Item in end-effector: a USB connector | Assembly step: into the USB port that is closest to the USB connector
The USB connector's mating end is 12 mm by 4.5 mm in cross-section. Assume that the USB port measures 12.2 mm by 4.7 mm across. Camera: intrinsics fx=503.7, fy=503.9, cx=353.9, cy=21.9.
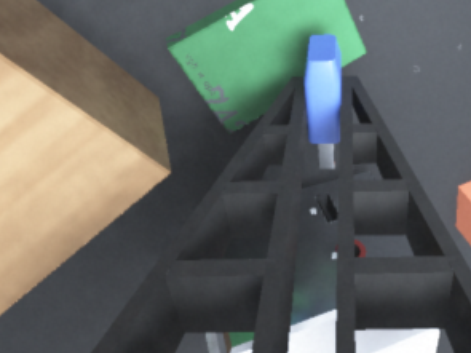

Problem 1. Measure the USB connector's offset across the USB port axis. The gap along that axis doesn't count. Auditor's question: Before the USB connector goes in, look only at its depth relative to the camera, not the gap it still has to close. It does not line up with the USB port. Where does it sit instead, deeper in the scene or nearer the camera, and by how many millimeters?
Nearer the camera, 6.0 mm
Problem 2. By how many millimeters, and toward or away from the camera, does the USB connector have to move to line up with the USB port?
6.0 mm away from the camera.
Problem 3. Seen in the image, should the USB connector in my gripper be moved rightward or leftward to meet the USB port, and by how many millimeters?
Rightward, 1.0 mm
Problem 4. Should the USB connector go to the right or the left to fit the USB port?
It should go to the right.
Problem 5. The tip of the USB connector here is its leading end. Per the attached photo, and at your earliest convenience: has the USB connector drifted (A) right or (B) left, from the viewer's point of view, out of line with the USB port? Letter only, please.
B
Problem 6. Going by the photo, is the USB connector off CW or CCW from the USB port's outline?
It's off 23° CW.
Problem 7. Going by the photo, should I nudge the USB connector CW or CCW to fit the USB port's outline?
Nudge it 23° CCW.
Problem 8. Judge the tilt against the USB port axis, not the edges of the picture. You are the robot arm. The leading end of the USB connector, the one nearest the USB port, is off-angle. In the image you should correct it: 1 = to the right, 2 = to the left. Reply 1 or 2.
2
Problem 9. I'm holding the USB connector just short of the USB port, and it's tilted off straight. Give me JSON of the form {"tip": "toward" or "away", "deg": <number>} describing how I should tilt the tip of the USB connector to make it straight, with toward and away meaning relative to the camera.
{"tip": "toward", "deg": 7}
